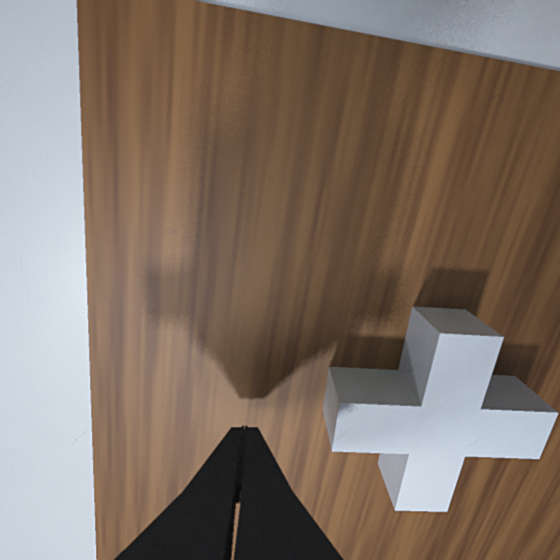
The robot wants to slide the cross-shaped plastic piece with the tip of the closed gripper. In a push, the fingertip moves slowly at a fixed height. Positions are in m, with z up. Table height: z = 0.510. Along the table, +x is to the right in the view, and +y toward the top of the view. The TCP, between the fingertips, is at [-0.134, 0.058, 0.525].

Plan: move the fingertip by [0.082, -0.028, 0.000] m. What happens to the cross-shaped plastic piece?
It slides, and turns counterclockwise by about 25° (seen from above).

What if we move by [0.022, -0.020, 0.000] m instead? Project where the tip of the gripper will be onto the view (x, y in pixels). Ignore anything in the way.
[295, 467]

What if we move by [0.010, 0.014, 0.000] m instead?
[268, 406]

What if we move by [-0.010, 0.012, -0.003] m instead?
[220, 405]
